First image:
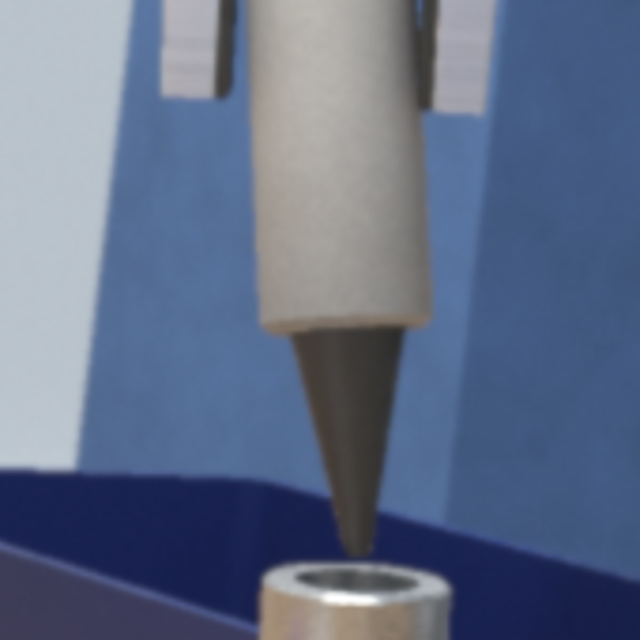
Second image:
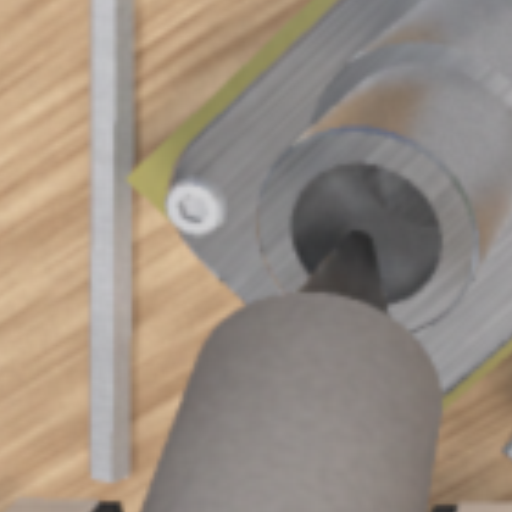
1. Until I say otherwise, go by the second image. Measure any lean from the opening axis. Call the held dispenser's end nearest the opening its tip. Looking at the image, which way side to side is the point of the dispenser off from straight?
Left

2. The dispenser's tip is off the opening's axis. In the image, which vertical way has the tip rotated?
Up

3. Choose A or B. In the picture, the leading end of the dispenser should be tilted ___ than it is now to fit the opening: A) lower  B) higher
A

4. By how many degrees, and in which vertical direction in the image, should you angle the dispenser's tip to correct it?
10° down
